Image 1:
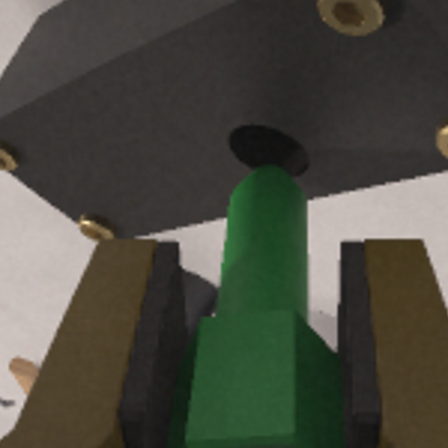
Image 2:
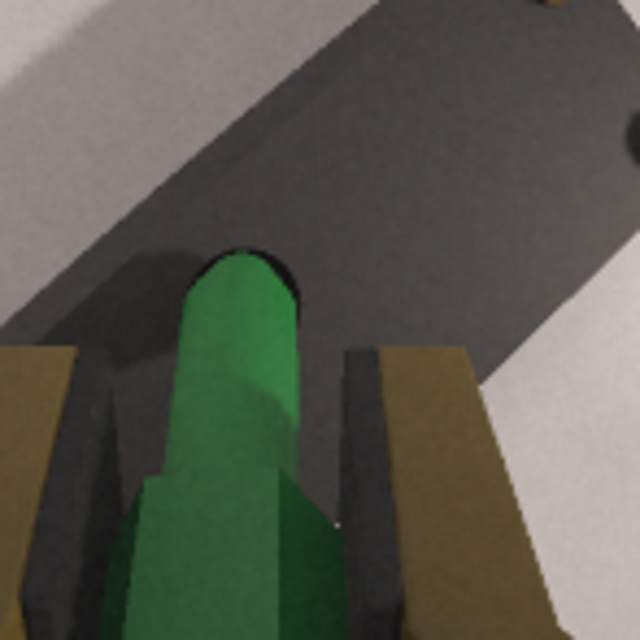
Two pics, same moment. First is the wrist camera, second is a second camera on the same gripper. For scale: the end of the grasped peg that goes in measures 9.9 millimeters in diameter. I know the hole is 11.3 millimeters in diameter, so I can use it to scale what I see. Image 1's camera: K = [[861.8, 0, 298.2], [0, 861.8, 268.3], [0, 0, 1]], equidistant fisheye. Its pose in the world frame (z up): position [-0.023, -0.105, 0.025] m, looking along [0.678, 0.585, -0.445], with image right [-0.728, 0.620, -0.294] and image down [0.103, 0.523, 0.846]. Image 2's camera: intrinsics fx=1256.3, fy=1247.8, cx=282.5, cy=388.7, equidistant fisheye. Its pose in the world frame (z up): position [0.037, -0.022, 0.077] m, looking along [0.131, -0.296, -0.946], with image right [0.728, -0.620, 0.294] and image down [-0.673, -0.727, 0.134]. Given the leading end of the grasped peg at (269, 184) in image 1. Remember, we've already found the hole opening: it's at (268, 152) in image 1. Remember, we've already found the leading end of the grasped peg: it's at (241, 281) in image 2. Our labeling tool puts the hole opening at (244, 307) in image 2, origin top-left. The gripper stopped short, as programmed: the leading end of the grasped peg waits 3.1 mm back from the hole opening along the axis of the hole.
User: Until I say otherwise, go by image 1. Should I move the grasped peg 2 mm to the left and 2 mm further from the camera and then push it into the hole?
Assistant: No. That move goes the wrong way. Swing the grasped peg's tail end 9 deg to the left and 31 deg further from the camera, pivoting on its leading end. Move the grasped peg 2 mm to the left and 2 mm nearer to the camera. Then guide it straight in.
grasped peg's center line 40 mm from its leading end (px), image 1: (258, 394)
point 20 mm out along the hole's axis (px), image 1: (217, 281)
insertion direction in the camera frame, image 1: [0.29, -0.85, 0.44]
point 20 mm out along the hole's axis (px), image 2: (311, 325)
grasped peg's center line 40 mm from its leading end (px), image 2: (225, 587)
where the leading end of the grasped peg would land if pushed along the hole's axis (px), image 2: (233, 279)
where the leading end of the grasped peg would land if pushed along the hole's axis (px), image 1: (277, 165)
